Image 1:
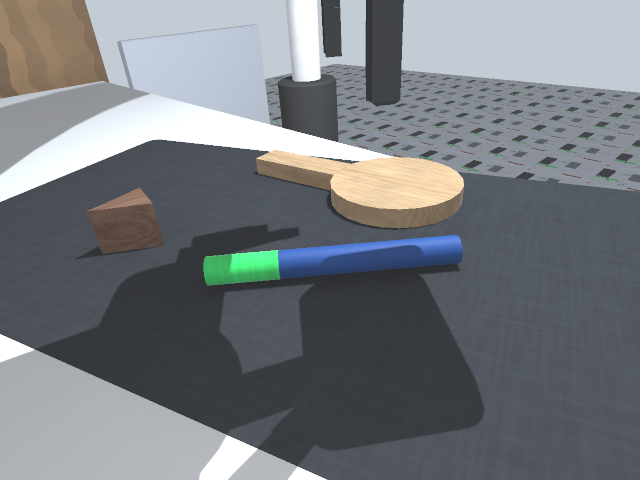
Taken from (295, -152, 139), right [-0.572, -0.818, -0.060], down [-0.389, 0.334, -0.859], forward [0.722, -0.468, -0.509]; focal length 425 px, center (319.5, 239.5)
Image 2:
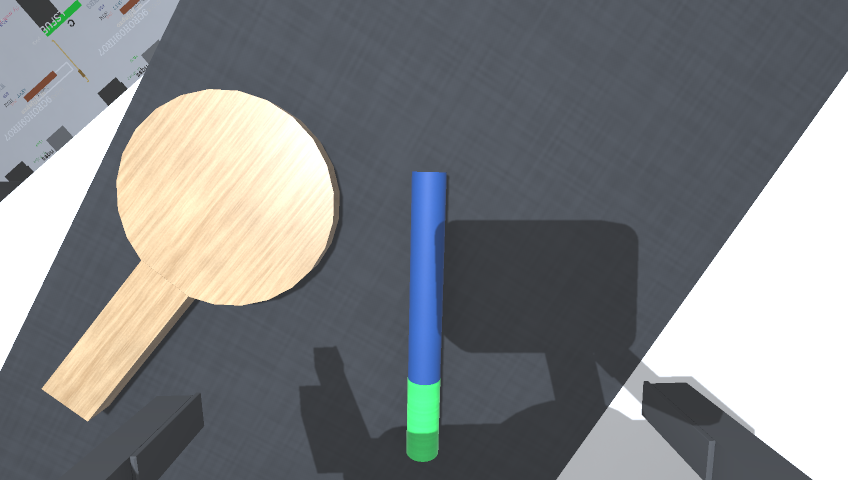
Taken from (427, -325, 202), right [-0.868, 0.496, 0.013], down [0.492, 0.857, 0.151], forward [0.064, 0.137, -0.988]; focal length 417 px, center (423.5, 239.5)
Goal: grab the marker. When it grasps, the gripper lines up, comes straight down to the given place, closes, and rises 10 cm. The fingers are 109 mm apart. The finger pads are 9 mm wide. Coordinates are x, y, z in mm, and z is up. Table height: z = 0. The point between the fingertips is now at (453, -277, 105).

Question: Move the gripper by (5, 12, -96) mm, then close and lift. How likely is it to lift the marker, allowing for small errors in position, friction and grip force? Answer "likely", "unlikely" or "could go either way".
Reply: could go either way

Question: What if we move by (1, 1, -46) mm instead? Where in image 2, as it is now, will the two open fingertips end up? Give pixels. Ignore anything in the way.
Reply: (267, 341) and (573, 334)

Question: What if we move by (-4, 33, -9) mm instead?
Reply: (300, 476) and (687, 465)

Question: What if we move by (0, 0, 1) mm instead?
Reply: (200, 412) and (644, 400)

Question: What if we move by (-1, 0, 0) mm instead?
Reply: (206, 409) and (644, 398)
